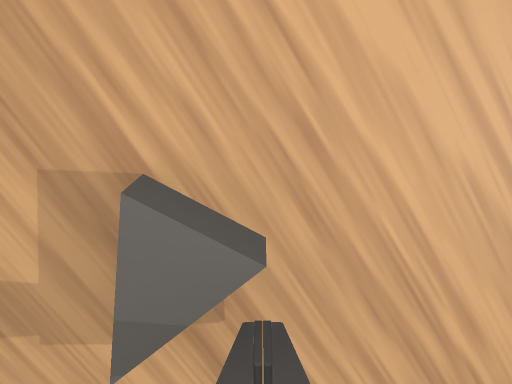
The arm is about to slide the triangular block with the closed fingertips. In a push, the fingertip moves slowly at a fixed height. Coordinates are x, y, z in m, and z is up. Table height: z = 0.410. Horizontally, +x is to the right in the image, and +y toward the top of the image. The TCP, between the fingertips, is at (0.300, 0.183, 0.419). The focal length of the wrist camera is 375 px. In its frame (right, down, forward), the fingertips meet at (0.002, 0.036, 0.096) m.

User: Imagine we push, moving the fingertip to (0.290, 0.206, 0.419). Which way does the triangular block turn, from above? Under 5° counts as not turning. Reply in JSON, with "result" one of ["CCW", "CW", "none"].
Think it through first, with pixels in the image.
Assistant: The push goes from (262, 331) to (220, 249).
In the image, it goes mostly up.
The center of mass is at (171, 271).
The push's line passes right of the center of mass.
Pushing up, right of the center of mass, turns it counterclockwise.
Answer: {"result": "CCW"}
